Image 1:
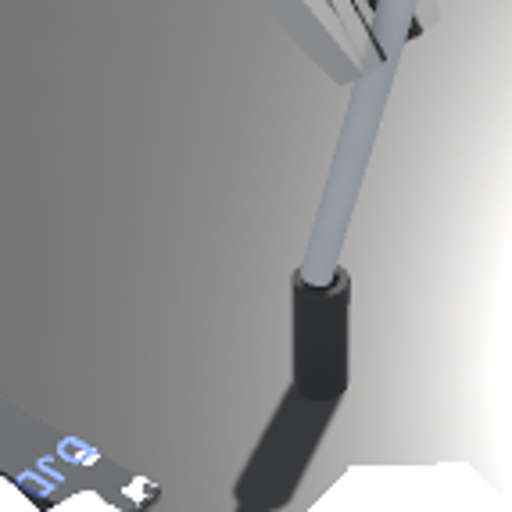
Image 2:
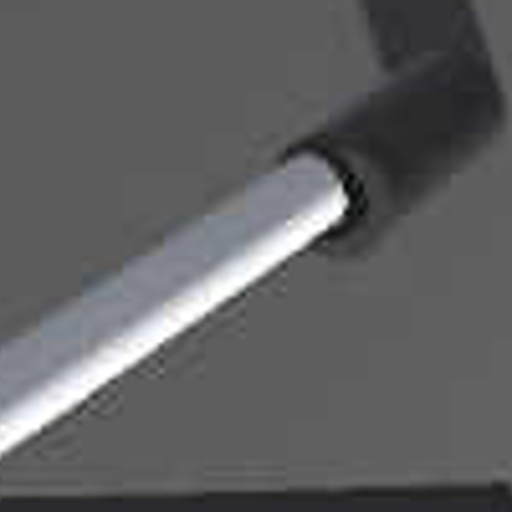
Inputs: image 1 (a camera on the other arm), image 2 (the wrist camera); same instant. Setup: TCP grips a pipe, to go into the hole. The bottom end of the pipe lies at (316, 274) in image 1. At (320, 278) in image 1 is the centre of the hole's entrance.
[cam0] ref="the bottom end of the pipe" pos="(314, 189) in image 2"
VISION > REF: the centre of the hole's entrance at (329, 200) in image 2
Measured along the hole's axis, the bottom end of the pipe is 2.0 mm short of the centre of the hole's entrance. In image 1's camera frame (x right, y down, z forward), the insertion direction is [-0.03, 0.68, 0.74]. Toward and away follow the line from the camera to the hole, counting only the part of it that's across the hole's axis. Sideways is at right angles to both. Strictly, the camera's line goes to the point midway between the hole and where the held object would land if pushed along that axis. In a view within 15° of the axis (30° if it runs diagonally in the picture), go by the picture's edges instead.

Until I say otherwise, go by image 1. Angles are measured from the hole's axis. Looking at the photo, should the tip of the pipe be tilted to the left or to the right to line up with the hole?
To the right.
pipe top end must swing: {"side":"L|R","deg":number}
{"side":"L","deg":13}
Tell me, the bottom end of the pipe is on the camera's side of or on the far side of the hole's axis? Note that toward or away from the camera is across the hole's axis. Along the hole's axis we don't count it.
camera's side
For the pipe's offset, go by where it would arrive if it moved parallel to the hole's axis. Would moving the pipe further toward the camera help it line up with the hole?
No
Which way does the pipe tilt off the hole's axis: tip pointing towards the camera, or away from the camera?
away
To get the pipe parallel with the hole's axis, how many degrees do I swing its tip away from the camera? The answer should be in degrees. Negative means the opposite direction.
-2
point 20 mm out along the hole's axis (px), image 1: (320, 191)
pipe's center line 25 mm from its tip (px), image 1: (347, 168)
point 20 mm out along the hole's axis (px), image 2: (210, 290)
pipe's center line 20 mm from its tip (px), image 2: (152, 299)
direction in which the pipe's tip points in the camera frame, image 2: [0.75, -0.44, 0.49]
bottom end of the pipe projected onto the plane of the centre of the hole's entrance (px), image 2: (325, 181)
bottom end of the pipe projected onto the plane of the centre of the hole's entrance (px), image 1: (316, 283)
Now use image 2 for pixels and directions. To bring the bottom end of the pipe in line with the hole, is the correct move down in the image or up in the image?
down
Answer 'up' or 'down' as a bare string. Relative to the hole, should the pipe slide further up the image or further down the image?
down
